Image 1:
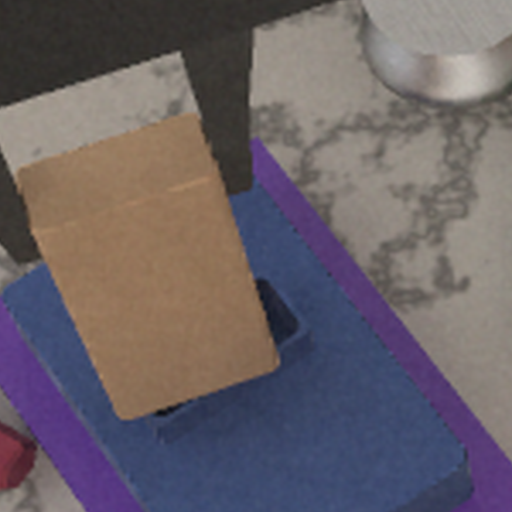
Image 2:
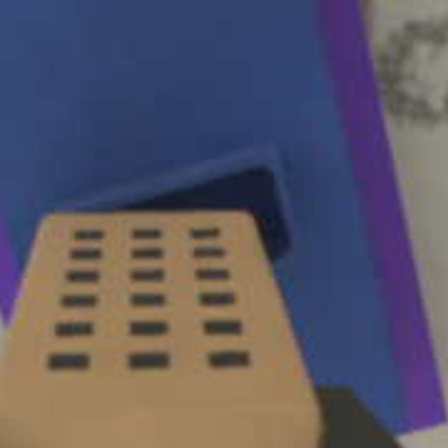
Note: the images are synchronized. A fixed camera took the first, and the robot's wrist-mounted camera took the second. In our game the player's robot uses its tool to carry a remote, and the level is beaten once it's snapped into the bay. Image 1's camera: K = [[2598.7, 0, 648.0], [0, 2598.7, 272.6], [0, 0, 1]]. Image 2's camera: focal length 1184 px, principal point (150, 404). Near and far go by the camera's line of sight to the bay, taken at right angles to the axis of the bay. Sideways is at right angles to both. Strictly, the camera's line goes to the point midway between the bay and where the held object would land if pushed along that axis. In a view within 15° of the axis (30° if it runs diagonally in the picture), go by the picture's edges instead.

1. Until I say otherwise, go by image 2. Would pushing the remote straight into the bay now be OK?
Not yet. Turn the remote 16 deg counterclockwise, as seen from its back end. Move the remote 6 mm right and 3 mm towards the camera. Then guide it straight in.
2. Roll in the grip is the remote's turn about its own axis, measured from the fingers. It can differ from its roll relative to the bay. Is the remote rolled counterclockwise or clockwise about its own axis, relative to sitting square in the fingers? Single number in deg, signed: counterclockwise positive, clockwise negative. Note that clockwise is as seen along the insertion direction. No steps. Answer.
0
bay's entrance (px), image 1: (211, 346)
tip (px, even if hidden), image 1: (191, 365)
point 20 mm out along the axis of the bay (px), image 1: (197, 308)
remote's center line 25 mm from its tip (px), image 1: (172, 318)
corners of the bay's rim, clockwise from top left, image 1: (117, 365), (262, 273), (304, 328), (158, 422)
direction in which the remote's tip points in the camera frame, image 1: [0.01, 0.46, 0.89]
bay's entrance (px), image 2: (177, 239)
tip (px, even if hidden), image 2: (147, 257)
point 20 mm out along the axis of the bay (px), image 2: (181, 270)
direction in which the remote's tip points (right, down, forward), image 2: [-0.01, -0.39, 0.92]
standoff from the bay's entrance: 0 mm
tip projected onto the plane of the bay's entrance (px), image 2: (147, 256)
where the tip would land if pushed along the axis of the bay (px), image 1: (191, 366)
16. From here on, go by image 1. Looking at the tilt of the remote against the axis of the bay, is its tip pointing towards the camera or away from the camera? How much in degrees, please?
0 deg
